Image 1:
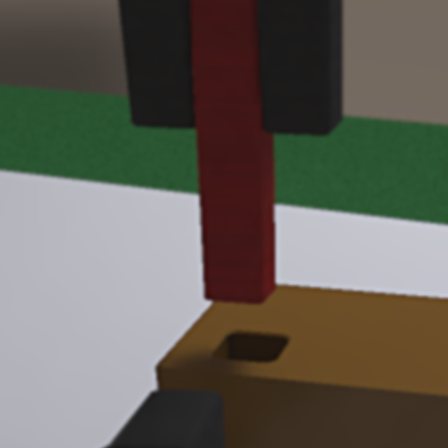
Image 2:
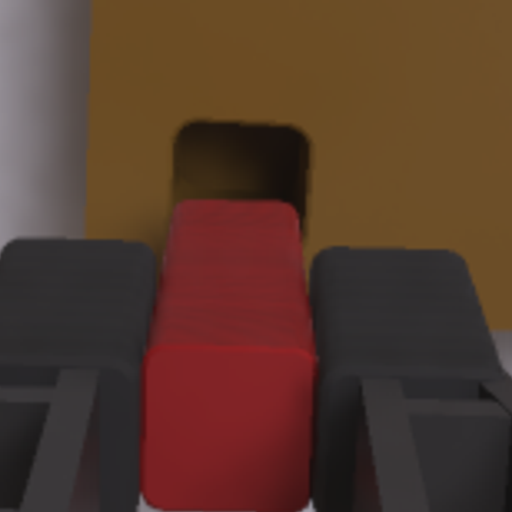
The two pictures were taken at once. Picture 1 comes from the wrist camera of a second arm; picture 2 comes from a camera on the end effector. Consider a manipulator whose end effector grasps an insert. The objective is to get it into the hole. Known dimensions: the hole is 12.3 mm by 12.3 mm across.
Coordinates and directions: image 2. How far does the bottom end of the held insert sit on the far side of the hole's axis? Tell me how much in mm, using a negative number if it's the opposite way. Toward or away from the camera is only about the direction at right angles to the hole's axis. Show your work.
Image 2: tip at (233, 261), hole at (239, 191)
Image 1: tip at (240, 295), hole at (250, 345)
Let g be the gap along the axis, d the offset away from image 2's camera, and s the offset to the right in image 2
s ≈ -0.3 mm
In image 2 it looks 6.0 mm out along the axis: 0.26 g + 0.97 d = 6.0
In image 1 it looks 8.9 mm out along the axis: 0.91 g - 0.39 d - 0.12 s = 8.9
Solving: g = 11.1 mm, d = 3.2 mm
=> 3.2
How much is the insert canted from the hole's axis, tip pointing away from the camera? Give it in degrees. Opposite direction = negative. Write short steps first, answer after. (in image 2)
If it were straight, the insert would be seen about 17° from end-on
It's seen about 12° from end-on
Its rear end leans 17 - 12 = 5° closer to the camera, so its tip points farther from the camera
=> 5
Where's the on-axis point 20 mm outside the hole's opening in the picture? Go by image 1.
(244, 240)
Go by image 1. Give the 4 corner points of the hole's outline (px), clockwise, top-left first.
(229, 329), (291, 335), (273, 363), (207, 356)
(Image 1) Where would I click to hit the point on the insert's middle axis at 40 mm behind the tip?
(233, 47)
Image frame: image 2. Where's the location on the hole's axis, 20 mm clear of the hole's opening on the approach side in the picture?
(237, 256)
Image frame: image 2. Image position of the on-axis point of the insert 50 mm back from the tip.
(228, 431)
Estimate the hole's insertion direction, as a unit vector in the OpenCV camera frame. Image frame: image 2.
[0.02, -0.34, 0.94]
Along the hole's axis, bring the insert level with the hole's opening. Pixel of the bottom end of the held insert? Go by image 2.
(234, 225)
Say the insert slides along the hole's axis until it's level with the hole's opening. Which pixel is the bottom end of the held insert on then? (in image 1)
(244, 352)
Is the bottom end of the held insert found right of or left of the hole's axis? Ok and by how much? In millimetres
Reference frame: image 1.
Left, 1.2 mm
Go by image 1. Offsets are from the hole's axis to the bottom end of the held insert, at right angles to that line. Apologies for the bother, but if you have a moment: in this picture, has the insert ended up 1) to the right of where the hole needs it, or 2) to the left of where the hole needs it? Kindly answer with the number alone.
2
